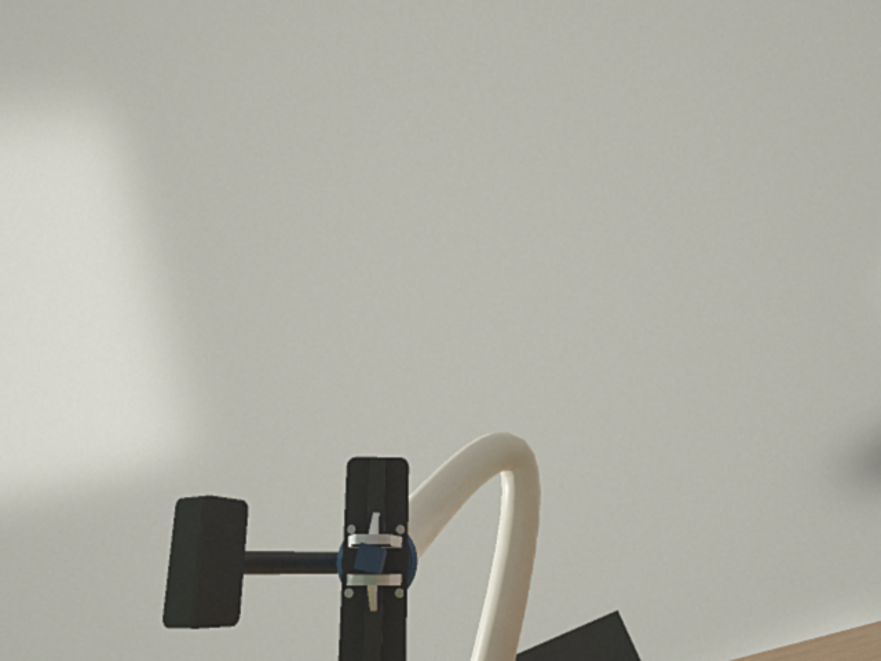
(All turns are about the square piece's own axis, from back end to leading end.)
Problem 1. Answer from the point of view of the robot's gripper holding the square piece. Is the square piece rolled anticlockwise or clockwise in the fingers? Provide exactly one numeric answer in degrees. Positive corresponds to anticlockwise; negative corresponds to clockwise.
+13

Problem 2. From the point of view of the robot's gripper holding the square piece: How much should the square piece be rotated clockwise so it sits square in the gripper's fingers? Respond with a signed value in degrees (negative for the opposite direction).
+13

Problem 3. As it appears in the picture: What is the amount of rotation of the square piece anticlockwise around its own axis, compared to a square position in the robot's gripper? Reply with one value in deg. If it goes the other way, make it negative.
-13
